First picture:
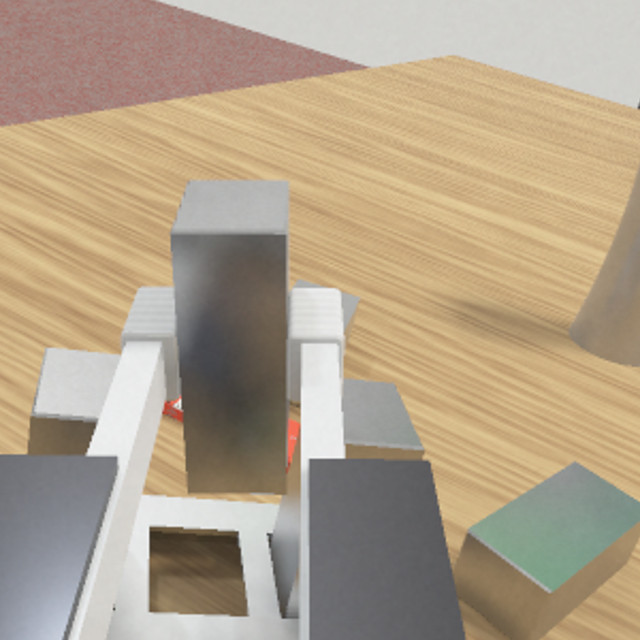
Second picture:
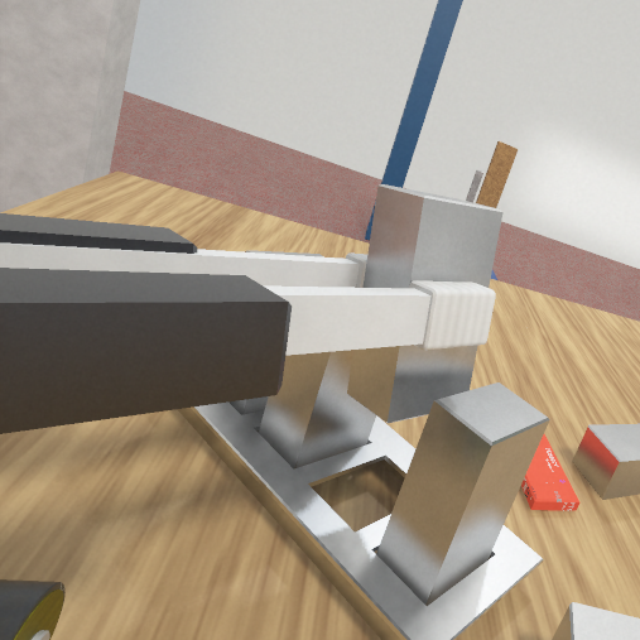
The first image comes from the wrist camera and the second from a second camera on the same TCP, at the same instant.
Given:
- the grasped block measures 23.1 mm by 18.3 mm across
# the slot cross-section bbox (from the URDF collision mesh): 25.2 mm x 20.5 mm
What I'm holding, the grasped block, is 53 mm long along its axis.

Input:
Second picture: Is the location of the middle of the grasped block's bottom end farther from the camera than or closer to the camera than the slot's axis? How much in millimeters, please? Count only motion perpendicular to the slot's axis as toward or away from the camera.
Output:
4.3 mm closer
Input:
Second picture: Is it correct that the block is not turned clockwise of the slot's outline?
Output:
No
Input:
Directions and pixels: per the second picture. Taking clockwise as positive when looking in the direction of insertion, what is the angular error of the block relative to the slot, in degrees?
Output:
9°
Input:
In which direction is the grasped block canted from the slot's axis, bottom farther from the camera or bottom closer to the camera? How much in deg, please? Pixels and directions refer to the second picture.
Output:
7° closer
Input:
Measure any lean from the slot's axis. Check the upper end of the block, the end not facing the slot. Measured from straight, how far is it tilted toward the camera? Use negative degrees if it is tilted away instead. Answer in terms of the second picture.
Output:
-7°
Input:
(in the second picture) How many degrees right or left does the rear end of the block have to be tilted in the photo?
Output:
9° right.
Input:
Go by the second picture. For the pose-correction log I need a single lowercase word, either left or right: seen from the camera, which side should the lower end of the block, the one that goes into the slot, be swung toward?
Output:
left
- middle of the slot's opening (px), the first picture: (196, 568)
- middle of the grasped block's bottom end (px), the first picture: (241, 456)
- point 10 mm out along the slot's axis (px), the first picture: (204, 533)
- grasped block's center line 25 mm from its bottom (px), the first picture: (238, 347)
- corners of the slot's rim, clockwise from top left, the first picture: (149, 525), (238, 530), (249, 616), (148, 612)
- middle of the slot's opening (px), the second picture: (371, 489)
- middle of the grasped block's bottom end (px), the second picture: (408, 401)
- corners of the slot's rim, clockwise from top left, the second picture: (307, 483), (385, 454), (429, 494), (354, 532)
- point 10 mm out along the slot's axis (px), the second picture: (382, 460)
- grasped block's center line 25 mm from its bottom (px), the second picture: (424, 309)
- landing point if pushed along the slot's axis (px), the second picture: (372, 500)
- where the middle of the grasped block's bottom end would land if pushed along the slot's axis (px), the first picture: (214, 578)
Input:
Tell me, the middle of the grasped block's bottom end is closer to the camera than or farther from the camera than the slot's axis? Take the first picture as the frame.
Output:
closer
